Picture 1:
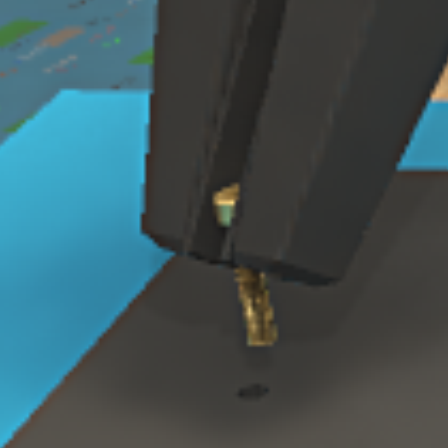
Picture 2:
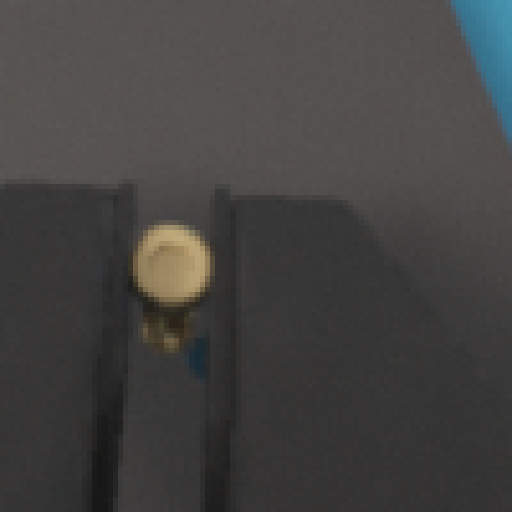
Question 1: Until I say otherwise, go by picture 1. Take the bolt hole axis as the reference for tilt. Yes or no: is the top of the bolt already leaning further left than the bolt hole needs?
yes
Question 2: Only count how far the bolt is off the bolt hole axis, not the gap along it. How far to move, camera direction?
2.1 mm away from the camera.
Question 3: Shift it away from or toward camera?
Away
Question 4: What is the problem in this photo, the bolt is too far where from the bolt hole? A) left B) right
B
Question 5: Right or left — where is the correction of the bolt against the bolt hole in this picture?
Left
